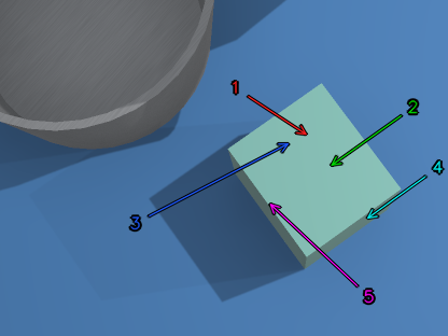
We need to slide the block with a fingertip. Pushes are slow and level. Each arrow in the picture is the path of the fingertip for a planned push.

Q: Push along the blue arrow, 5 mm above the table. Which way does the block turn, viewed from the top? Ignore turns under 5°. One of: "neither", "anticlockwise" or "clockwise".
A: clockwise
